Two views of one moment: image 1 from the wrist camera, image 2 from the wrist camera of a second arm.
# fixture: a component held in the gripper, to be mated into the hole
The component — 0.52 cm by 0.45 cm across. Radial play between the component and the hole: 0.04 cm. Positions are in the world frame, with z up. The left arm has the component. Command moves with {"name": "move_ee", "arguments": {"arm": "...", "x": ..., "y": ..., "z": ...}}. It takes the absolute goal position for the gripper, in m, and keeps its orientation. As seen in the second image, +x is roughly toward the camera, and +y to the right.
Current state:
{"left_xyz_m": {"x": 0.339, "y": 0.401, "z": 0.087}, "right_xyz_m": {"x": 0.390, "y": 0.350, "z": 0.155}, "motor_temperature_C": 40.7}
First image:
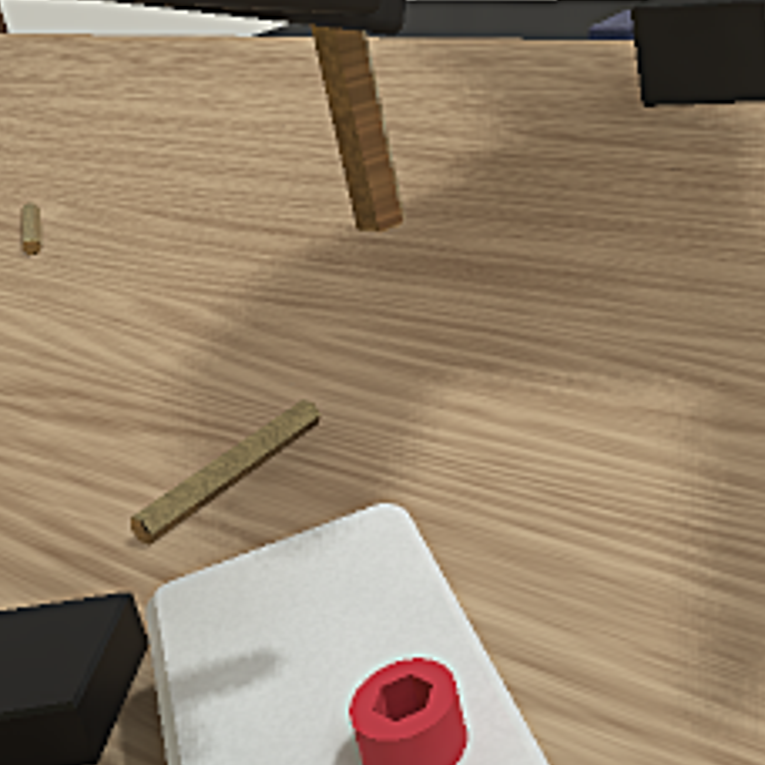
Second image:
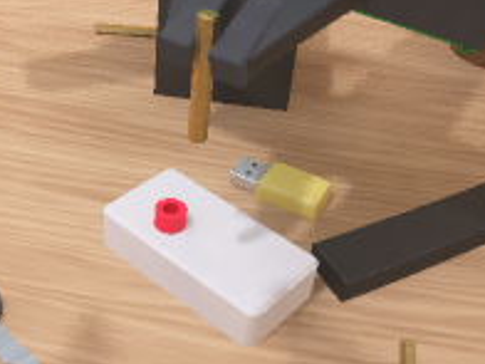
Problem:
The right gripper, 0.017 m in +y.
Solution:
{"name": "move_ee", "arguments": {"arm": "right", "x": 0.390, "y": 0.367, "z": 0.155}}

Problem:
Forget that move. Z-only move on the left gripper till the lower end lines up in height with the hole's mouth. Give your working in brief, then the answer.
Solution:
Now at {"x": 0.339, "y": 0.401, "z": 0.087}
Move by {"x": 0.000, "y": 0.000, "z": -0.041}
x: 0.339 + 0.000 = 0.339
y: 0.401 + 0.000 = 0.401
z: 0.087 - 0.041 = 0.046
=> {"name": "move_ee", "arguments": {"arm": "left", "x": 0.339, "y": 0.401, "z": 0.046}}
